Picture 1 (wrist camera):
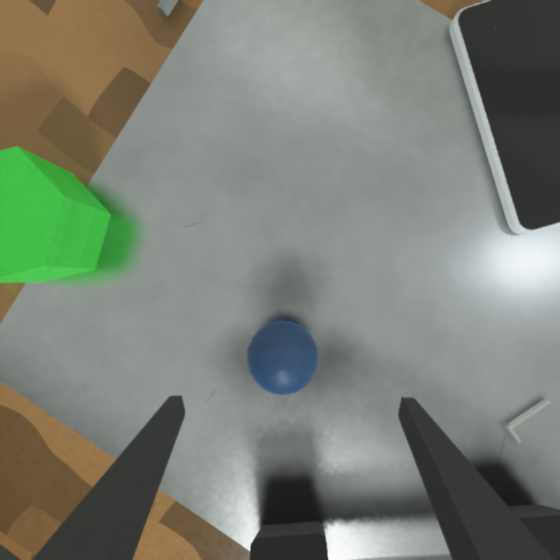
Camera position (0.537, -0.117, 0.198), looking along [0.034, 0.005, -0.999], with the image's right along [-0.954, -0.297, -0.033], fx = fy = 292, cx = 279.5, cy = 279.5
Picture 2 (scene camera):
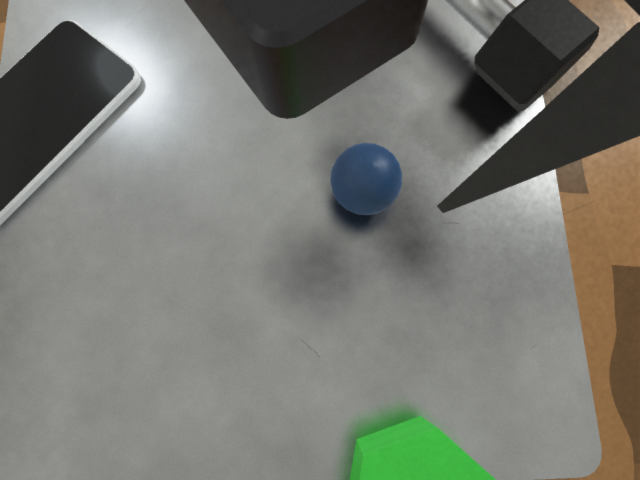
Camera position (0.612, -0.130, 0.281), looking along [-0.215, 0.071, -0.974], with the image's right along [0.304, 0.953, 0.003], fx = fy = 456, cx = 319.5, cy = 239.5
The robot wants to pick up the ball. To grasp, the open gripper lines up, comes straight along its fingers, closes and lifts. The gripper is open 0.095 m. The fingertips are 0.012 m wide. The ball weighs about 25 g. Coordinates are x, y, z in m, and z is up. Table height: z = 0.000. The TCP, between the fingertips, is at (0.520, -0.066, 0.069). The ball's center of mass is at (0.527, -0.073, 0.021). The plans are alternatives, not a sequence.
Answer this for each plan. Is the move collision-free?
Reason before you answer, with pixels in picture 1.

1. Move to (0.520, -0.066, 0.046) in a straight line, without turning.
Path of the gripper's tip: (290, 404) to (290, 386)
Height above the table: 0.069 m to 0.046 m
Nothing is in the way.
Answer: Yes.

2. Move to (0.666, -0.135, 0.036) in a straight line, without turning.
Path of the gripper's tip: (290, 404) to (81, 184)
Height above the table: 0.069 m to 0.036 m
After 0.128 m, a finger hits the hexagonal plastic block at (31, 234).
Answer: No.
